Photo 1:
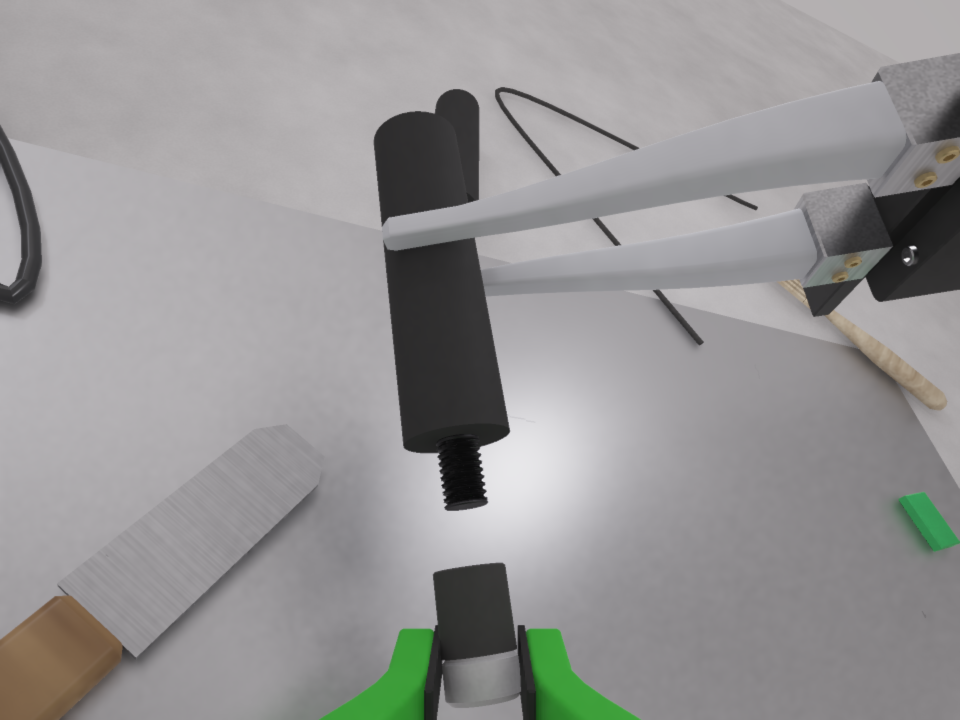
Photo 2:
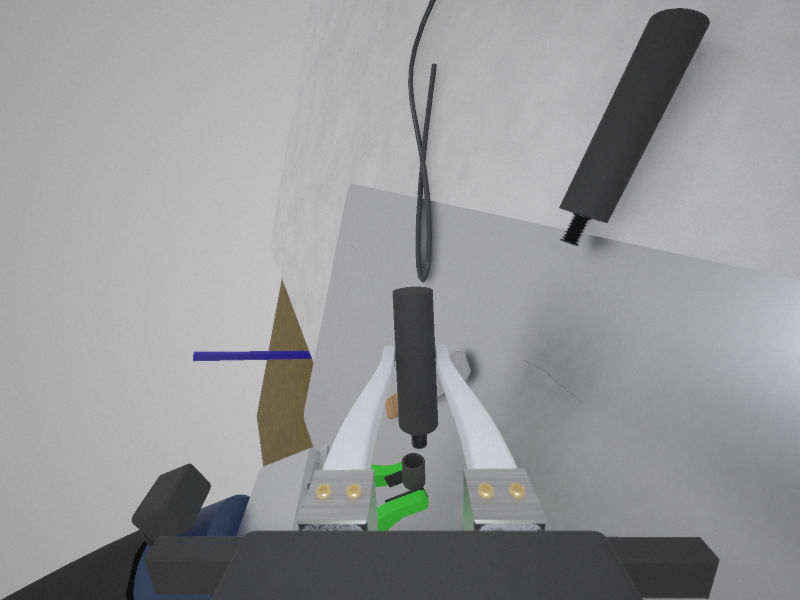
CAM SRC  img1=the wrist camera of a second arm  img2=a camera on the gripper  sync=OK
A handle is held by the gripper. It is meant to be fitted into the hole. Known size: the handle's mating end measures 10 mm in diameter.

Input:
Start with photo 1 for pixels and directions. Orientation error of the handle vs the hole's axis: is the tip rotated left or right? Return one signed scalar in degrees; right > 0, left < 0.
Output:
1

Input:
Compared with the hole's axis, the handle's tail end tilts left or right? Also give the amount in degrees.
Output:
Left, 1°

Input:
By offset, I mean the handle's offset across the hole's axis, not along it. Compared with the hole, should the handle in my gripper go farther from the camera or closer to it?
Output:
It should go closer to the camera.

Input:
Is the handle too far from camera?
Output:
Yes
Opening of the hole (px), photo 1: (468, 567)
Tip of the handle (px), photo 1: (466, 506)
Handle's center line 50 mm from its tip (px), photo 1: (437, 299)
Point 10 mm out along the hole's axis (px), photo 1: (462, 517)
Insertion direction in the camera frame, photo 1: [0.13, 0.92, -0.36]
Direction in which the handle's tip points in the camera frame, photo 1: [0.15, 0.92, -0.35]
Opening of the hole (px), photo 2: (413, 460)
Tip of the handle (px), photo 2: (419, 444)
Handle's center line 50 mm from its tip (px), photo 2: (416, 370)
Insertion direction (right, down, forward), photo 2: [0.04, 0.96, 0.26]
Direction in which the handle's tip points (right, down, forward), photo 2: [0.05, 0.97, 0.24]
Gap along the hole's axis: 12.6 mm
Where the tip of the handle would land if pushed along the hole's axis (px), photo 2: (419, 461)
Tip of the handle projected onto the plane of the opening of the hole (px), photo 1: (474, 568)

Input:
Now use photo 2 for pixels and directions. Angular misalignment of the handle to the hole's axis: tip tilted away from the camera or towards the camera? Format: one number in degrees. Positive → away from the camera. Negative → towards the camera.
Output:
-1

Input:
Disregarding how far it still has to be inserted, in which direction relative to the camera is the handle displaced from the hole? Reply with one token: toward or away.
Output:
toward

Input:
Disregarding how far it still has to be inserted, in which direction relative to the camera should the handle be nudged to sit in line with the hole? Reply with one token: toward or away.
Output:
away

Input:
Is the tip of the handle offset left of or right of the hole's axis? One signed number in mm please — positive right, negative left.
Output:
4.2

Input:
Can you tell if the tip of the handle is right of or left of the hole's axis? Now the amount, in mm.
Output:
Right, 4.2 mm
